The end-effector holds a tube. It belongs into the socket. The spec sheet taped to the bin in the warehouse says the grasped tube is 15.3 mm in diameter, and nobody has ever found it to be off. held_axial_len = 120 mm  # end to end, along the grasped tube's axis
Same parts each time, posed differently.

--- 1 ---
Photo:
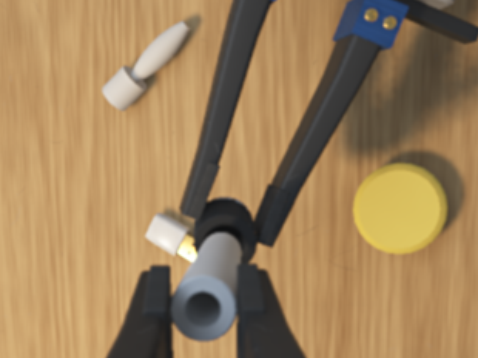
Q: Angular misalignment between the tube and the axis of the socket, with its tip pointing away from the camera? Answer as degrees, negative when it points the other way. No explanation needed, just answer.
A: 16

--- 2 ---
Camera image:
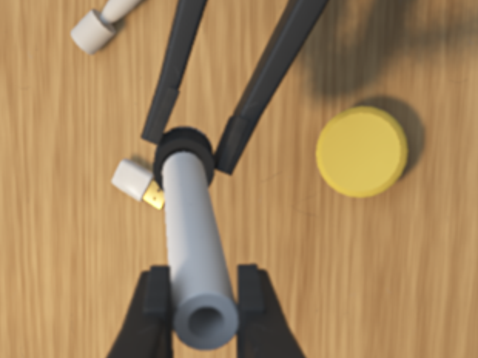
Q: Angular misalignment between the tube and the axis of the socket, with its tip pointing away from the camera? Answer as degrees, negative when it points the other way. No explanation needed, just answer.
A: 0

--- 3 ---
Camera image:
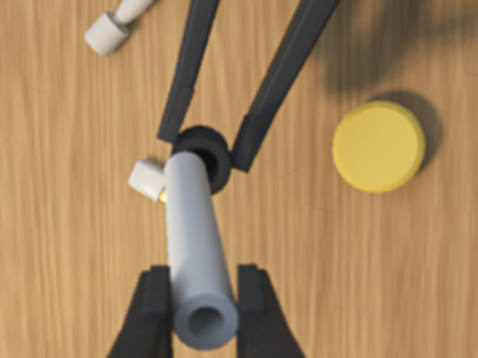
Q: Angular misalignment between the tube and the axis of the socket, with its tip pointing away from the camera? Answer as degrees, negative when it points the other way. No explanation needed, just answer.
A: 0

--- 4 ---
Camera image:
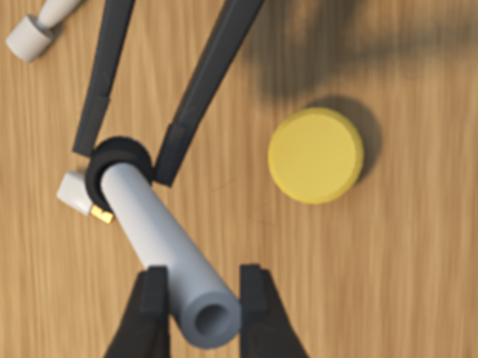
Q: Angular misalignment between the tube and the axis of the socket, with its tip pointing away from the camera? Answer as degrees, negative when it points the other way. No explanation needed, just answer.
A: 4

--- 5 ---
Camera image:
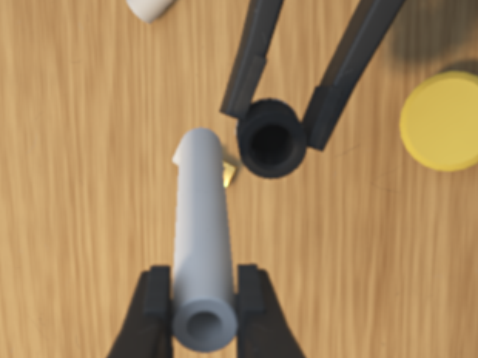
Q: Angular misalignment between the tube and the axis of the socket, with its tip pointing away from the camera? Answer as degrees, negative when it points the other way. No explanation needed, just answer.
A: -3

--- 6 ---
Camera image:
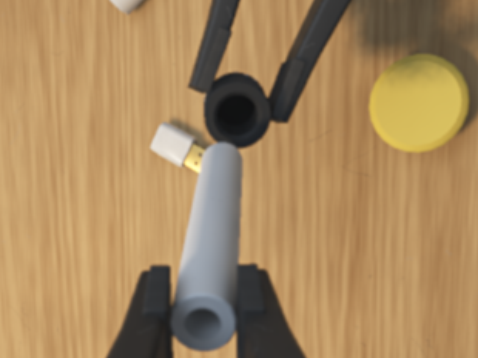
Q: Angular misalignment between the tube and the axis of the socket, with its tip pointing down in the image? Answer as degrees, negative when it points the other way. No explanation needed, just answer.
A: -2

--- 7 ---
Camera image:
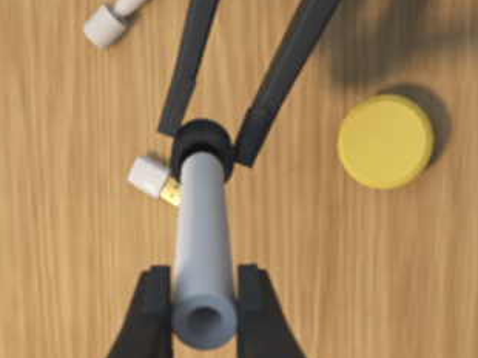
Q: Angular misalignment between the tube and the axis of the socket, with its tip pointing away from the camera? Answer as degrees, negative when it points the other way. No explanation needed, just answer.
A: 0

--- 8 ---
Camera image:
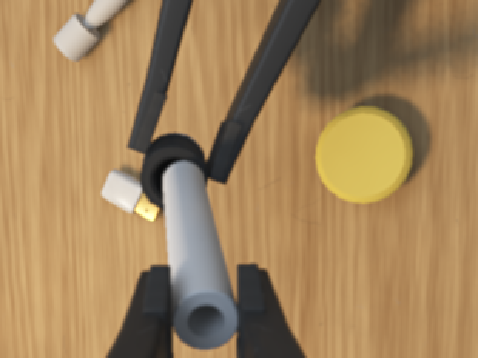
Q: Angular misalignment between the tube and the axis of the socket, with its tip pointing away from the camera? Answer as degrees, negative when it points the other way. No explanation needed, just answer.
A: 1
